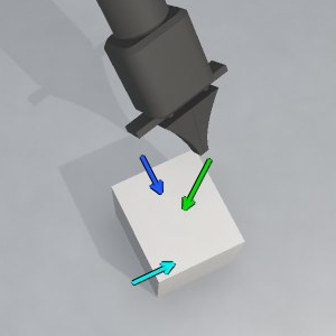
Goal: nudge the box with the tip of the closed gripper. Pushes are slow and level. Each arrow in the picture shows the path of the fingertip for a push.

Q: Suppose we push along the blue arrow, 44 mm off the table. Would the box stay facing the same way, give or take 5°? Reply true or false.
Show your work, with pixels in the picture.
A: The push goes from (142, 157) to (160, 192).
In the picture, it goes mostly down.
The center of mass is at (175, 226).
The push's line passes through the center of mass.
Pushing down, through the center of mass, slides it with almost no turn.
Answer: true
